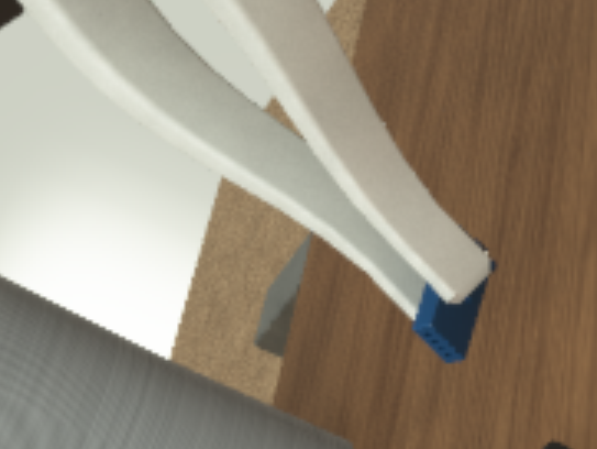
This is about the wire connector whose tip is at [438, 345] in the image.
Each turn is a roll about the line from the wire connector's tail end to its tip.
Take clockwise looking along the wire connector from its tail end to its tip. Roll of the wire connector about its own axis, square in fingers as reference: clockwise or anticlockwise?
anticlockwise
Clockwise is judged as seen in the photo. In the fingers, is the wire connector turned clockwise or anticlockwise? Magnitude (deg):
27° clockwise
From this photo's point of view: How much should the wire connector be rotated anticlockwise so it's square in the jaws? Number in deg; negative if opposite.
27
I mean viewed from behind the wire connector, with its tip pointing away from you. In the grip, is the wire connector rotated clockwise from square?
no
